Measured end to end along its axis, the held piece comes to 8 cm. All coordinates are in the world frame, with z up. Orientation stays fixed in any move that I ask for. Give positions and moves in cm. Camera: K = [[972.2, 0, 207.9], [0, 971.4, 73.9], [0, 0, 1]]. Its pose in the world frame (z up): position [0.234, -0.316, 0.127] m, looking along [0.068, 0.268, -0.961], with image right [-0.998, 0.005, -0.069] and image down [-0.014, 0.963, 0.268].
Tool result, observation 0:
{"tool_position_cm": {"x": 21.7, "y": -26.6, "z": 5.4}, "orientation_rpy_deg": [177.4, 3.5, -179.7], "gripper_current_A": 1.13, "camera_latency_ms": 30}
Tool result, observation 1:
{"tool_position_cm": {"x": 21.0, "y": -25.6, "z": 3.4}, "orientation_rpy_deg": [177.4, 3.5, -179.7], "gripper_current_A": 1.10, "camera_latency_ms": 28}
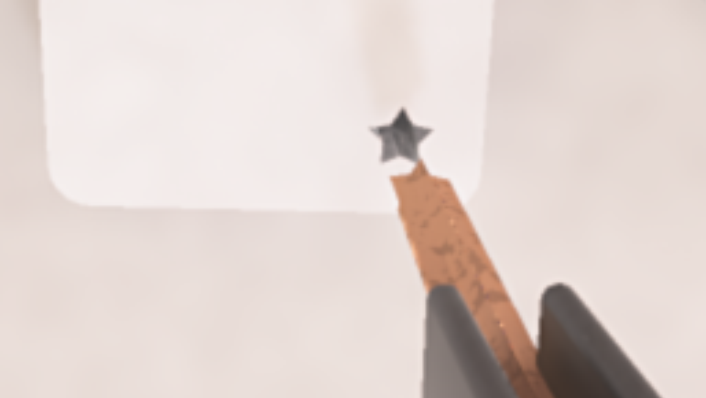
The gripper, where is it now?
{"x": 21.0, "y": -25.6, "z": 3.4}
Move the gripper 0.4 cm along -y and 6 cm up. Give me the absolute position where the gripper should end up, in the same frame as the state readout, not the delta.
{"x": 21.0, "y": -26.0, "z": 9.4}
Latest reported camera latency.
28 ms
